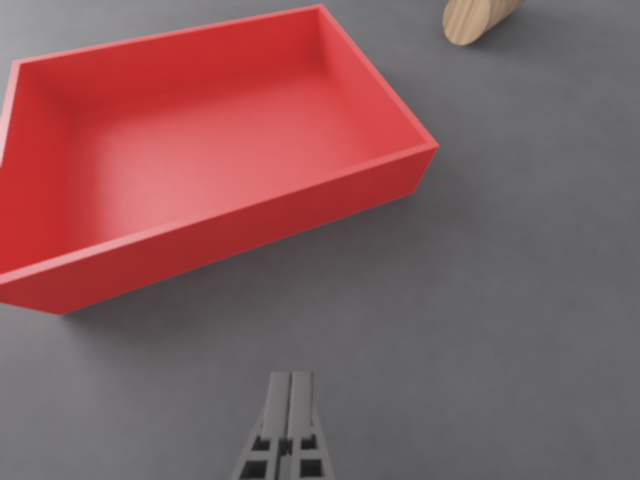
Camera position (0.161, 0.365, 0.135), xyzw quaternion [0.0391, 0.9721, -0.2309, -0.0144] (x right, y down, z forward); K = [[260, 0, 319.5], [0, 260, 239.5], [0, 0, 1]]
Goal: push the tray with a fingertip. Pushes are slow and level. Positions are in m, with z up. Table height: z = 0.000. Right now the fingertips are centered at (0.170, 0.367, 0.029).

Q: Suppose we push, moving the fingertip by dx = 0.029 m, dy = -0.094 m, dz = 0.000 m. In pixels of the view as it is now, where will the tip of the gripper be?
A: (230, 180)

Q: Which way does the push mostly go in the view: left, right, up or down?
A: up

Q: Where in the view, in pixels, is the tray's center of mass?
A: (221, 138)

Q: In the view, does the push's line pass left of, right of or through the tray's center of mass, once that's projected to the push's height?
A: Through it

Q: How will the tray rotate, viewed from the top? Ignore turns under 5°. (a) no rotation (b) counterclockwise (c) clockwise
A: a

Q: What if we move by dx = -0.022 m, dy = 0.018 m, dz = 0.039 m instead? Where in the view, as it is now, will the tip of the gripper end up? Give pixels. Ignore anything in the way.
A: (388, 475)

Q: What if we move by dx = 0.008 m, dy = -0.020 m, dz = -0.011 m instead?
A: (275, 328)

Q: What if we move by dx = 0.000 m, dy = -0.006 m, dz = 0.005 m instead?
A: (291, 360)

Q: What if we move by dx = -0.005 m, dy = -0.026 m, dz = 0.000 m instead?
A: (302, 306)

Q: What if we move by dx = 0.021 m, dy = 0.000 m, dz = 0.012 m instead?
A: (222, 386)

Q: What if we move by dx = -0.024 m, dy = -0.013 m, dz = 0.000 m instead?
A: (353, 336)

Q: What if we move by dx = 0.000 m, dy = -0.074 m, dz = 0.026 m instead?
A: (280, 172)
